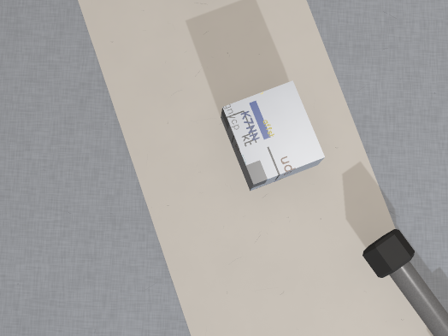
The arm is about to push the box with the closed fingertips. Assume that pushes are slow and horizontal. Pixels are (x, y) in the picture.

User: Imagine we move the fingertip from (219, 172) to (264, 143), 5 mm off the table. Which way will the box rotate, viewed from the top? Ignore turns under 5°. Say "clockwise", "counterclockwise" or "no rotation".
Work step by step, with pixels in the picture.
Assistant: In the picture, it goes mostly right.
The center of mass is at (271, 136). Projected to the push's height, it's at (269, 140).
The push's line passes through the center of mass.
Pushing right, through the center of mass, slides it with almost no turn.
Answer: no rotation
